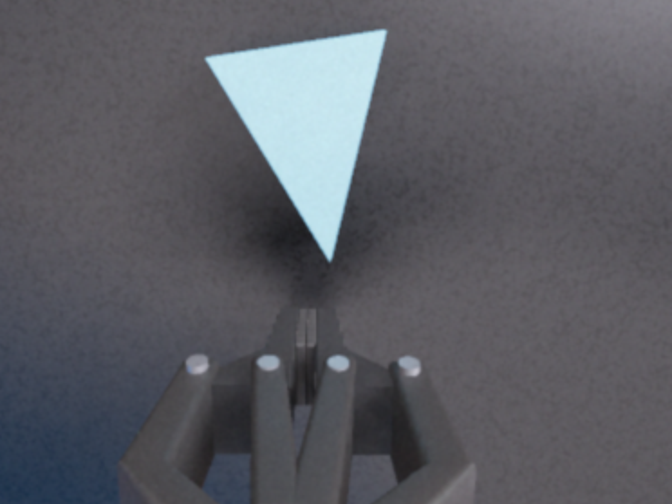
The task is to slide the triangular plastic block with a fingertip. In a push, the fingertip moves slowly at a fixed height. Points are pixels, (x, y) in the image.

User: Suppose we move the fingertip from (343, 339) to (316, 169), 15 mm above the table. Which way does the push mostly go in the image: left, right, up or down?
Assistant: up

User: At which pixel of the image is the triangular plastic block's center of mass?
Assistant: (309, 115)

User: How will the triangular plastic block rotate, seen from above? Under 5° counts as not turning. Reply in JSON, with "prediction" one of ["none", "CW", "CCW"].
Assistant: {"prediction": "none"}
